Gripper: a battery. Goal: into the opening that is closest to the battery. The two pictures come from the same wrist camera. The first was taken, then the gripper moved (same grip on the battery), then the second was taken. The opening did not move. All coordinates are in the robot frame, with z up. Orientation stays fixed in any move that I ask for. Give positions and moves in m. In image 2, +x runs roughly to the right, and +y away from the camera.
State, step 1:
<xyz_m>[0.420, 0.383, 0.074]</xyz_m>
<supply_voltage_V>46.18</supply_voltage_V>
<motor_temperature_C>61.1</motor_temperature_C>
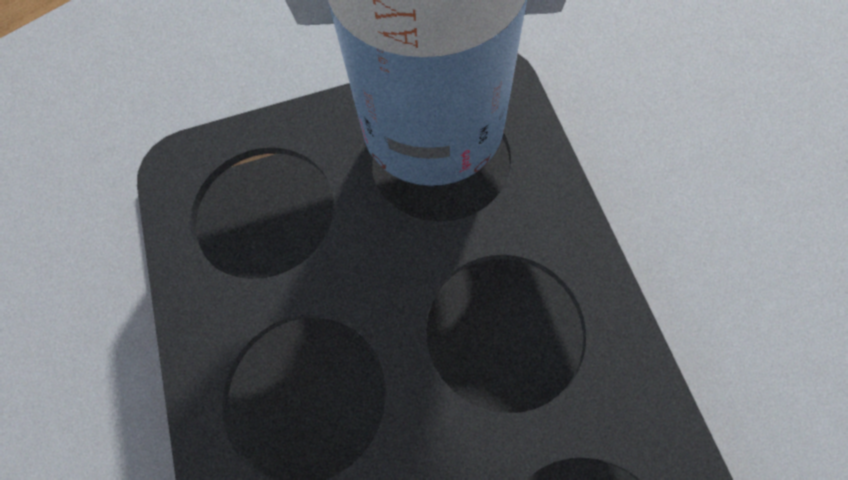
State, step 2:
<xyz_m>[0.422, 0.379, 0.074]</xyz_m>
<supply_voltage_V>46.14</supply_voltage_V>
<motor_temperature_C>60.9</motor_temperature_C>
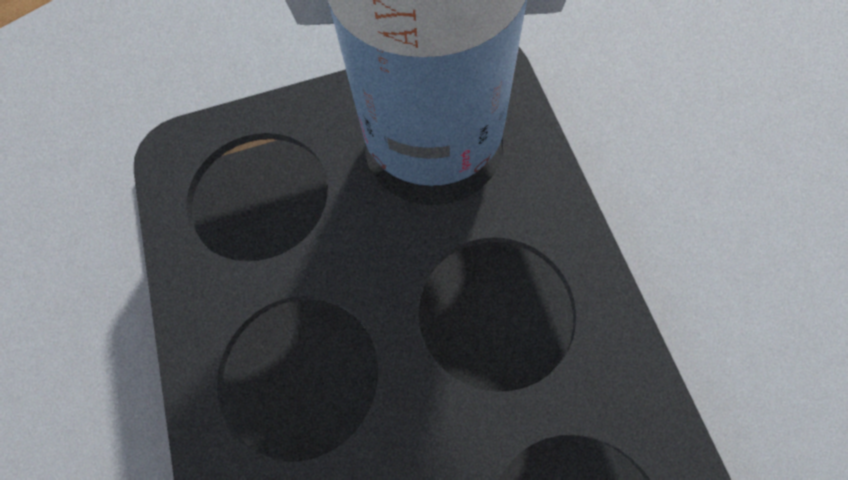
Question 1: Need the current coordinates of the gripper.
[0.422, 0.379, 0.074]
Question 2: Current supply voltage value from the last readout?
46.14 V
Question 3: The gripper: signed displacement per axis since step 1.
[0.002, -0.004, 0.000]
